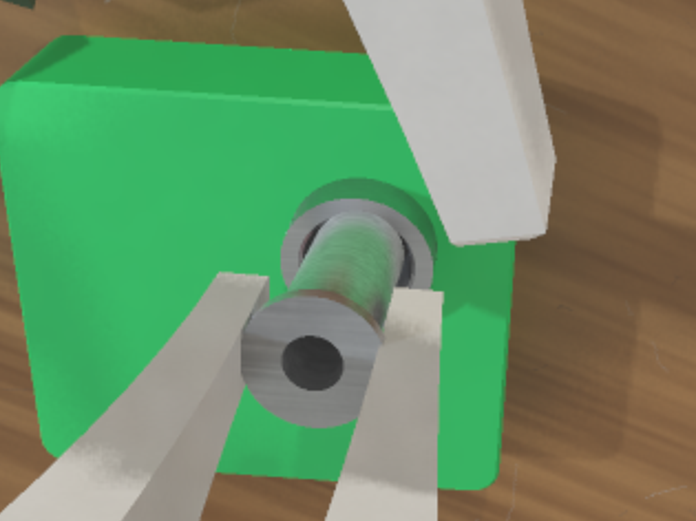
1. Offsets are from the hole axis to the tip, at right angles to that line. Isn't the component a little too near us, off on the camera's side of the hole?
Yes

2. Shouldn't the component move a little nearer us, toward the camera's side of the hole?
No

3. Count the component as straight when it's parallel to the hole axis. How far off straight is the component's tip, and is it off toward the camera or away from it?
5°, away from the camera

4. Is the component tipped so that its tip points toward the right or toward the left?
Its tip points toward the right.

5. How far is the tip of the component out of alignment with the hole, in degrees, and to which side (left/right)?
3 degrees, right

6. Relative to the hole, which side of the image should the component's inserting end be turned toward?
Left
